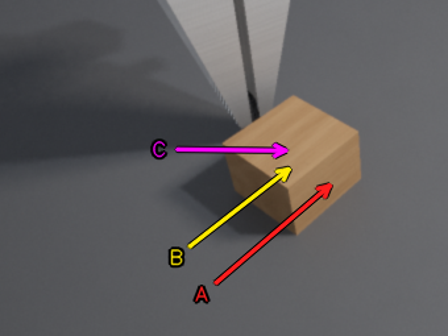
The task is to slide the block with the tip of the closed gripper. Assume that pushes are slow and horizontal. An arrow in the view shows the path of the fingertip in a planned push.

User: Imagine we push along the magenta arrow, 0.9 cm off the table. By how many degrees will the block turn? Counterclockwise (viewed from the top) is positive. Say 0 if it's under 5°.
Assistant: -14
